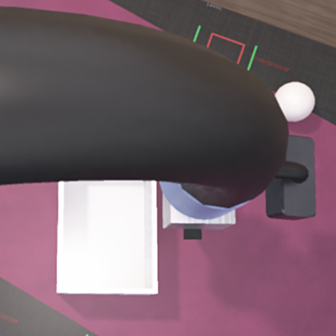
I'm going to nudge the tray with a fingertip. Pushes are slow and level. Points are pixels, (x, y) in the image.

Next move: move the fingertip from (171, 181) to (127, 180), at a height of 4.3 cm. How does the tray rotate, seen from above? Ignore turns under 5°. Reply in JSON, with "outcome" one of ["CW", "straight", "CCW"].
{"outcome": "CCW"}
